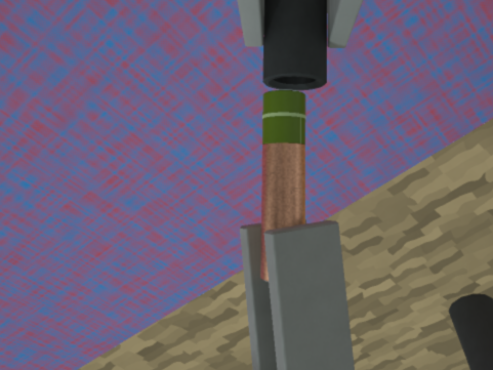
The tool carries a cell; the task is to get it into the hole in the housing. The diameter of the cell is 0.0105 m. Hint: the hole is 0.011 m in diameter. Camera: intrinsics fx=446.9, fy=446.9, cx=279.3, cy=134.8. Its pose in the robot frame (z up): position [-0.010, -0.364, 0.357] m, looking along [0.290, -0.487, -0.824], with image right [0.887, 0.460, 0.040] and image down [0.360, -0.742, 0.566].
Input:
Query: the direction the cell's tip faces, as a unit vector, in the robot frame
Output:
[-0.31, 0.68, -0.66]
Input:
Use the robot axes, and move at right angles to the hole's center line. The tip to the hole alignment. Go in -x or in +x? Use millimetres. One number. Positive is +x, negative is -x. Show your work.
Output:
Move right ≈ 2.6 mm, along [0.89, 0.46, 0.06]
Move away from the camera ≈ 3.3 mm, along [0.35, -0.57, -0.74]
x: 2.6 × 0.89 + 3.3 × 0.35 = 3.5 mm
Final answer: 3.5
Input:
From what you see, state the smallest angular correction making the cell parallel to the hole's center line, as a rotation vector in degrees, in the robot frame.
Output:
[-1, -1, 0]
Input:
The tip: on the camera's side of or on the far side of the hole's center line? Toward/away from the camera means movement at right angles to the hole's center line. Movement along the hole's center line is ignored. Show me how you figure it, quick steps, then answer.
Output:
Tip at (284, 93), hole at (294, 83)
Gap along the axis ≈ 3.4 mm
Pushed straight in, it lands at (284, 80)
Its miss has a component of 3.4 px towards the camera
Scale that way ≈ 1.01 px/mm
Offset = 3.4 / 1.01 = 3.4 mm
Final answer: camera's side
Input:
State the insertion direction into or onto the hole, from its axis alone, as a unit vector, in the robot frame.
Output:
[-0.30, 0.68, -0.67]
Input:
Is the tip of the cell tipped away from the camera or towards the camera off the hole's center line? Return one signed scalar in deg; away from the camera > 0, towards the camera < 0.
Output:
-1
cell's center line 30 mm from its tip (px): (283, 218)
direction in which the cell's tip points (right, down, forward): [0.01, -0.99, 0.12]
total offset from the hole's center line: 4.2 mm
